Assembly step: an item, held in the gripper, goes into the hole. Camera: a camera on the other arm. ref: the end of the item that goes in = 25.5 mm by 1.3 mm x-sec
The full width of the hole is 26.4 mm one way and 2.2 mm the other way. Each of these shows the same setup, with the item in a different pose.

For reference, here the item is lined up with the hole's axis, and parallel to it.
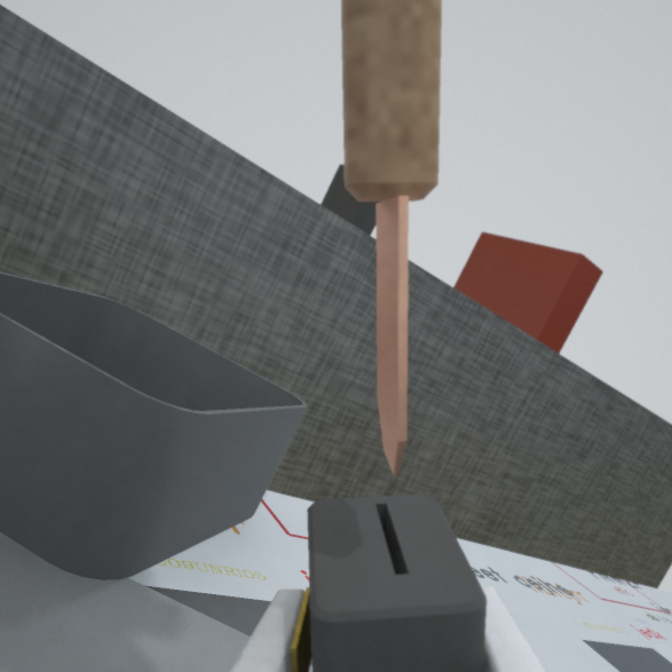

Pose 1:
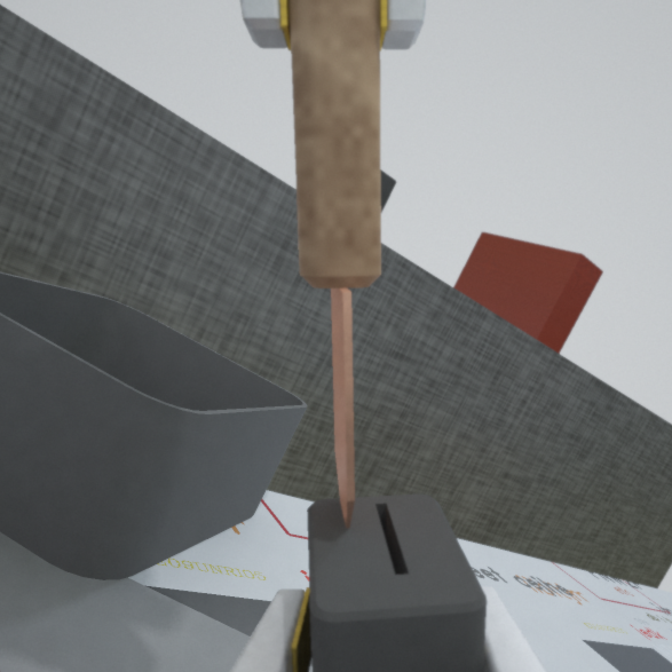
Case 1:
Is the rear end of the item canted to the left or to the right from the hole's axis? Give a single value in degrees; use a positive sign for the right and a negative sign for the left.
0.0
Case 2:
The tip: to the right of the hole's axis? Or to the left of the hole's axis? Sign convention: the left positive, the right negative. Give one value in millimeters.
8.1
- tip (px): (344, 513)

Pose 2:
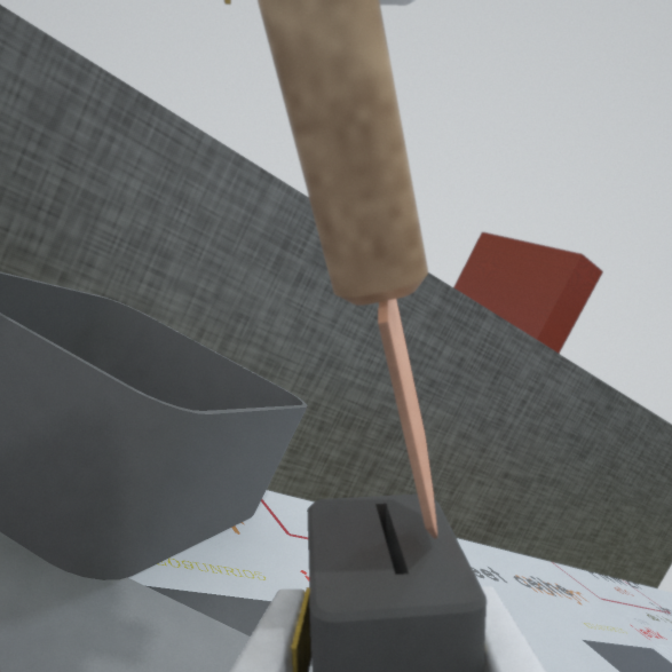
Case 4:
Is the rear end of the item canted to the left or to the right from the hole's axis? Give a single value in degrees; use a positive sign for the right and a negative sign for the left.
-11.2
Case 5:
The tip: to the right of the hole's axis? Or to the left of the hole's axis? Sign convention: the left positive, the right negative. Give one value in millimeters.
-7.4
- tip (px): (433, 514)

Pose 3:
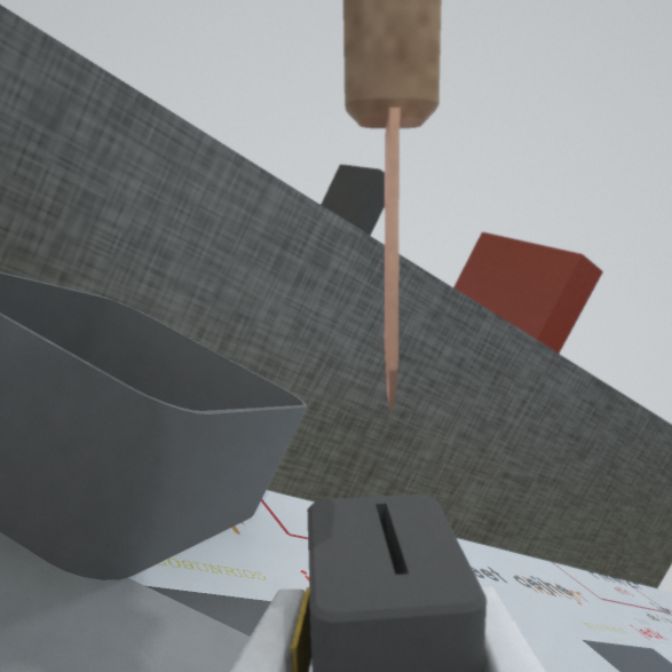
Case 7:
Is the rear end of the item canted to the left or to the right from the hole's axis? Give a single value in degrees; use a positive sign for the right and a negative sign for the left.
0.2
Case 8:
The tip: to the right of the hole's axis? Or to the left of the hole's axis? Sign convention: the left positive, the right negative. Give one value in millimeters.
0.0
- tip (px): (390, 400)

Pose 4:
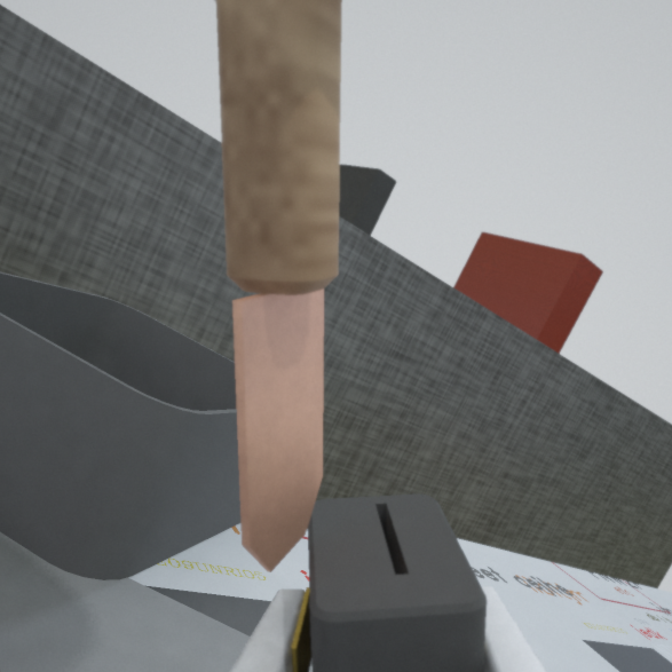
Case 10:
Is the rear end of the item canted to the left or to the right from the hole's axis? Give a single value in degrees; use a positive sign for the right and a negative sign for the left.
2.1
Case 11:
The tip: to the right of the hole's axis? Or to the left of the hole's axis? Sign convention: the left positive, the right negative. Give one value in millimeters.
17.1
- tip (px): (287, 551)

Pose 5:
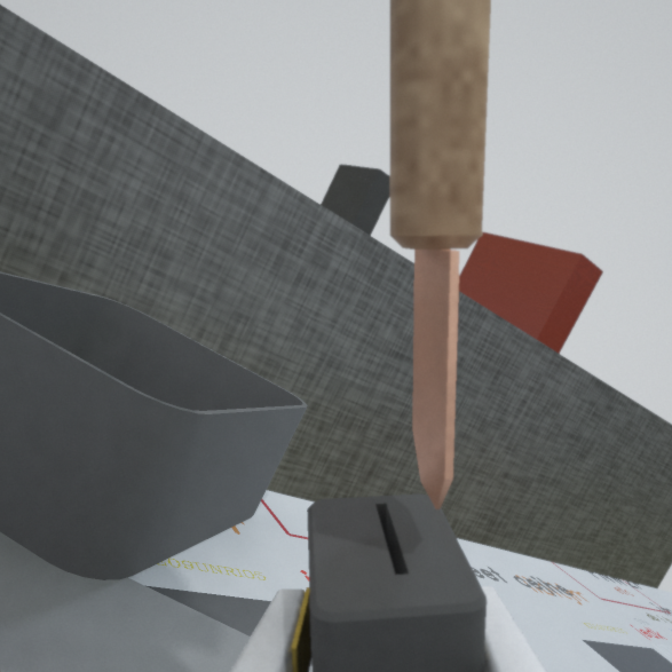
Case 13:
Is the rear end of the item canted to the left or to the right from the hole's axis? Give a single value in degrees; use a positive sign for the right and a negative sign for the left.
0.0
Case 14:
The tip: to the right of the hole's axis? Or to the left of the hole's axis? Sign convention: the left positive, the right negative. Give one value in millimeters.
-6.8
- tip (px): (429, 494)

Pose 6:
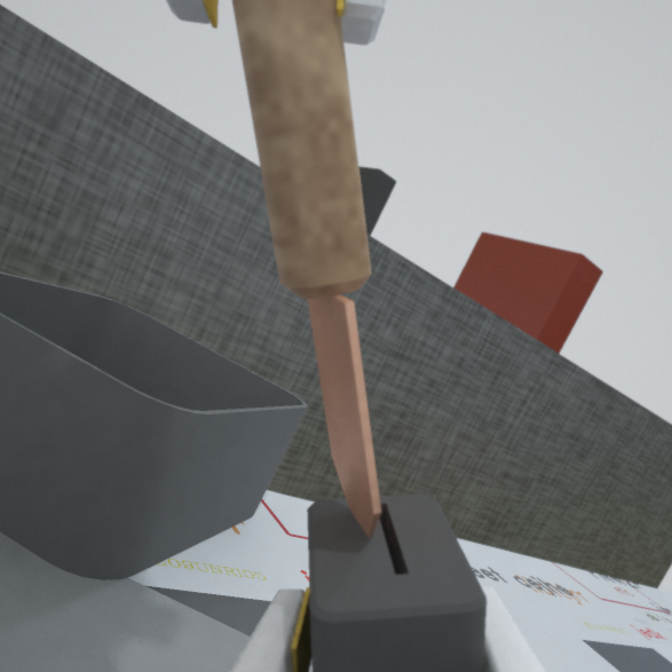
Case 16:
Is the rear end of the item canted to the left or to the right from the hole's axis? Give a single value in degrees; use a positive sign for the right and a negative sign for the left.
-6.4
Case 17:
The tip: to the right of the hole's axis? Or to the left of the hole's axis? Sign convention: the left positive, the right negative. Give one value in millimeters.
5.4
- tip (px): (359, 521)

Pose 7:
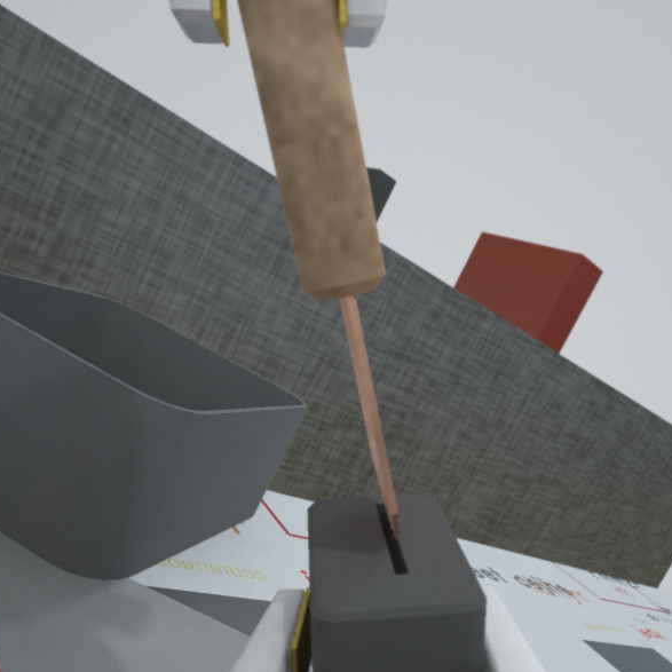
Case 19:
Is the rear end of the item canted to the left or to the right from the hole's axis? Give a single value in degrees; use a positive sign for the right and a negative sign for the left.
-10.4
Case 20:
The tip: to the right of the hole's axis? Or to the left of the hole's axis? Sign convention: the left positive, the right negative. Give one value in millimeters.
-0.3
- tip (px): (392, 522)
